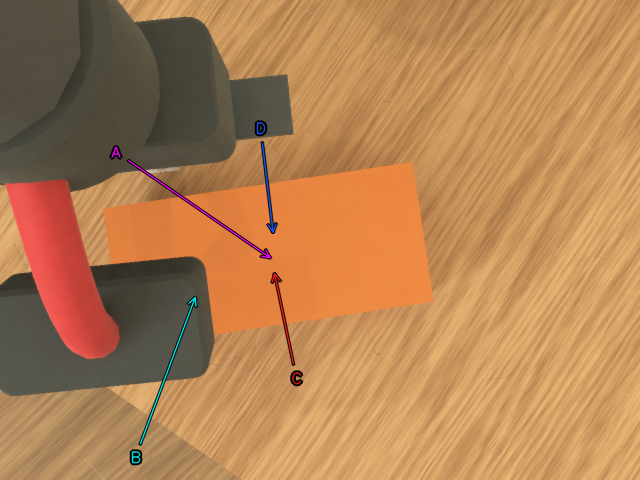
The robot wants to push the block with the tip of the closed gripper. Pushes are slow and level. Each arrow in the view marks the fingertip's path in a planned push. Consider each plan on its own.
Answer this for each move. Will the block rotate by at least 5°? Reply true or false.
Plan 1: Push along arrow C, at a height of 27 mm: false
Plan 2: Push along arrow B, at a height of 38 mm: true
